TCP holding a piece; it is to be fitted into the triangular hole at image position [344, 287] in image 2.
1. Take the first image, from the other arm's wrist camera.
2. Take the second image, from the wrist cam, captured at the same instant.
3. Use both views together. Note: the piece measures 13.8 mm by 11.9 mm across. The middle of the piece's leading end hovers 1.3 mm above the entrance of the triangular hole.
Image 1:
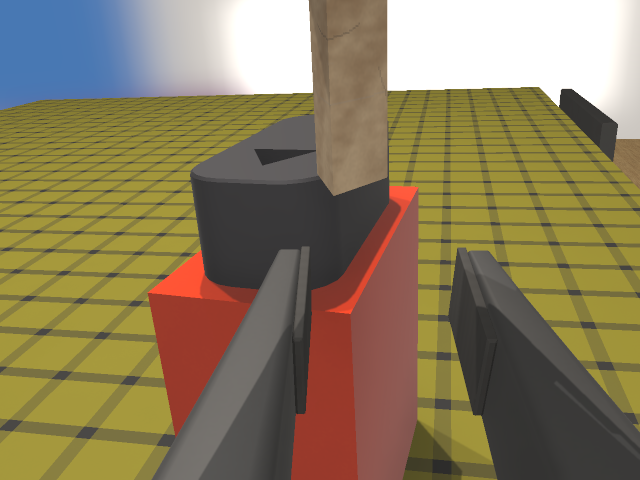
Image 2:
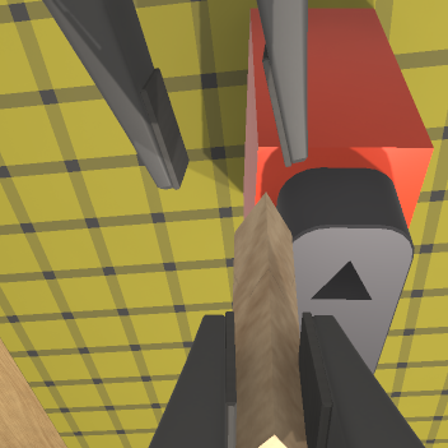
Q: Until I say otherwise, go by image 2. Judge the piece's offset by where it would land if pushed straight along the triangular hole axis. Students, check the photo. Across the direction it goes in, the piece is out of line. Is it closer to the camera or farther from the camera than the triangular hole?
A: Closer
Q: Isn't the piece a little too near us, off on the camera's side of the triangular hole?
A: Yes
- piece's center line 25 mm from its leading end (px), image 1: (341, 39)
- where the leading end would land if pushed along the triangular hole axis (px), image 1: (346, 188)
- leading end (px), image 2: (263, 219)
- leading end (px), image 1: (346, 181)
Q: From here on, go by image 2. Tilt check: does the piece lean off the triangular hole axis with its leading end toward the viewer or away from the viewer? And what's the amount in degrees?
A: away, 1.3 degrees
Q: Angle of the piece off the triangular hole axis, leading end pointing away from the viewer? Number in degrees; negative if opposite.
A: 1.3
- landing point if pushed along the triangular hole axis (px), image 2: (263, 216)
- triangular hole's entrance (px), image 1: (278, 154)
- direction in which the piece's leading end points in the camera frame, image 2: [0.04, -0.73, 0.69]
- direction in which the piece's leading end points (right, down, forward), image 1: [0.04, 0.91, 0.40]
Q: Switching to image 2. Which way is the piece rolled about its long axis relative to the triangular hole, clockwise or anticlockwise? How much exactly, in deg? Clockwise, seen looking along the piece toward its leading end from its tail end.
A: 0.0 degrees
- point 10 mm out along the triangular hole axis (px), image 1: (275, 111)
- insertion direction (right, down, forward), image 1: [0.05, 0.92, 0.38]
